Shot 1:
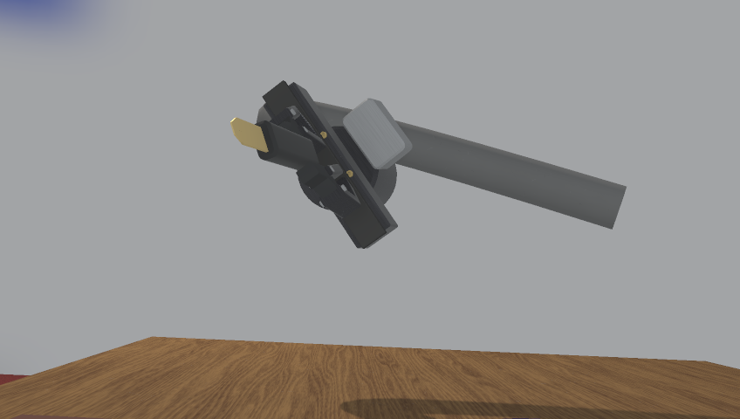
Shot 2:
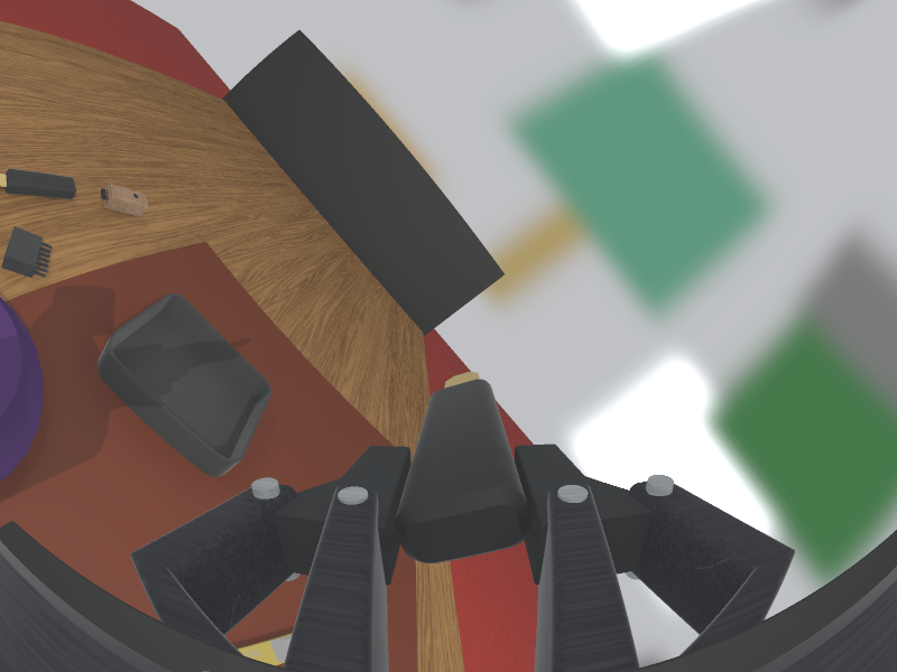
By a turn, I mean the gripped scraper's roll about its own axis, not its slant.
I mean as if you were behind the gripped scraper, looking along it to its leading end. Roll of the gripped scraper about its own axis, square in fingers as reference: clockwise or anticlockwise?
anticlockwise

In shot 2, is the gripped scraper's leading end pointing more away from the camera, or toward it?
away
